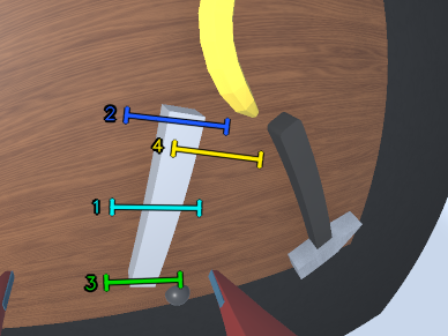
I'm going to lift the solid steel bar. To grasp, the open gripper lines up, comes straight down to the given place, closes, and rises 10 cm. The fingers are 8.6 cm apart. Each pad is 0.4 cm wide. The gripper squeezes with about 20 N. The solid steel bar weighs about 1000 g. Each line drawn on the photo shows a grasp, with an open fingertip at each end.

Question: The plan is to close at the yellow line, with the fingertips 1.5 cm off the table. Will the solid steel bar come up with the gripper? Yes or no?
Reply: No
